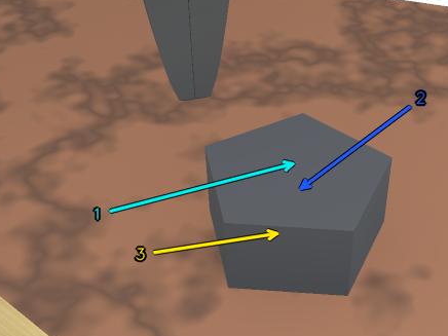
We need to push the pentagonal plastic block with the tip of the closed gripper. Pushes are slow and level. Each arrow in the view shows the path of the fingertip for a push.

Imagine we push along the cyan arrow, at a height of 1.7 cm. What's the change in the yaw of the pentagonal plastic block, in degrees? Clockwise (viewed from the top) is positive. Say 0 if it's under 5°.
32
